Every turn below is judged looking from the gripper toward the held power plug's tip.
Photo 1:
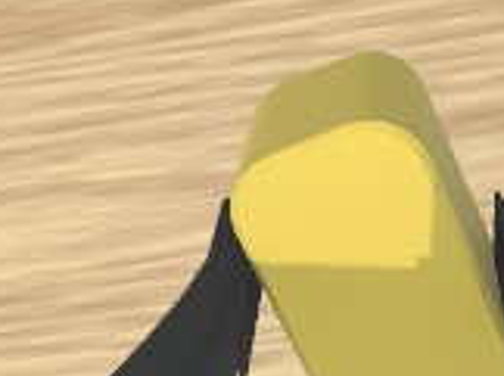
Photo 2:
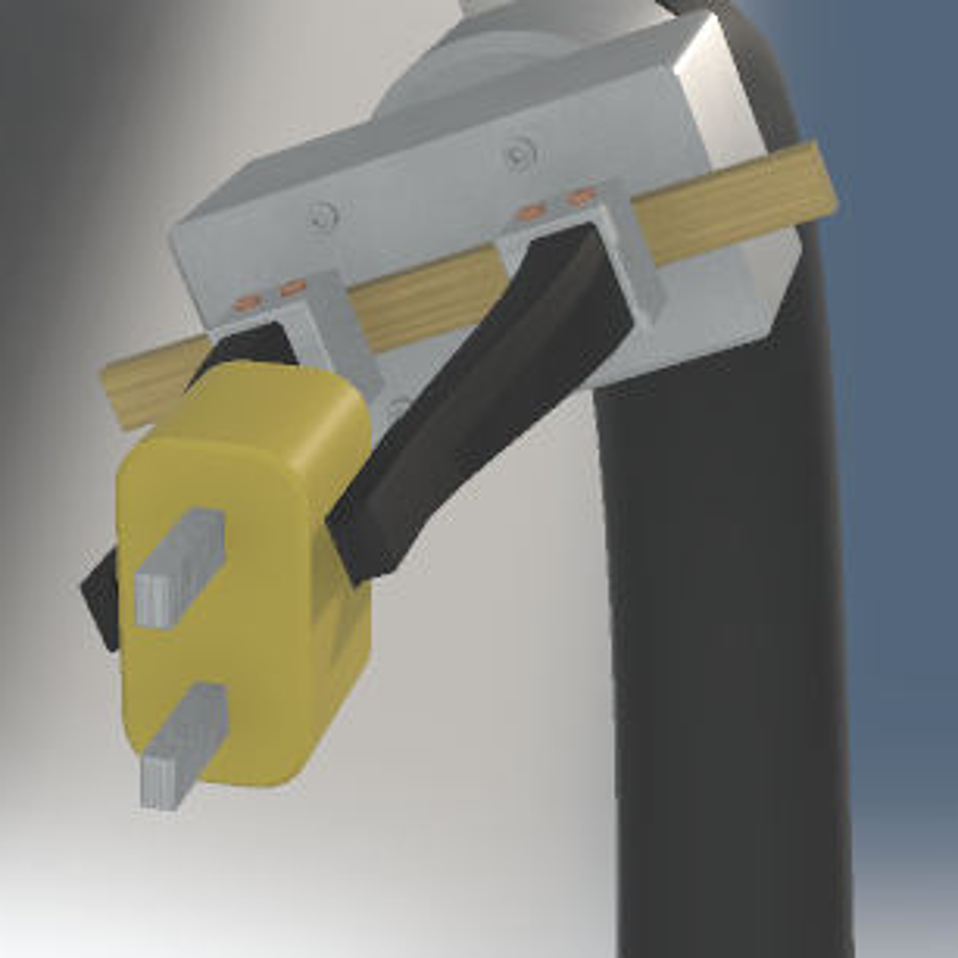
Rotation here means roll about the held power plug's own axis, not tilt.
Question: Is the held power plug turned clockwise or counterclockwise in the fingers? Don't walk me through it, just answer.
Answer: counterclockwise

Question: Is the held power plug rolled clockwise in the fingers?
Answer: no
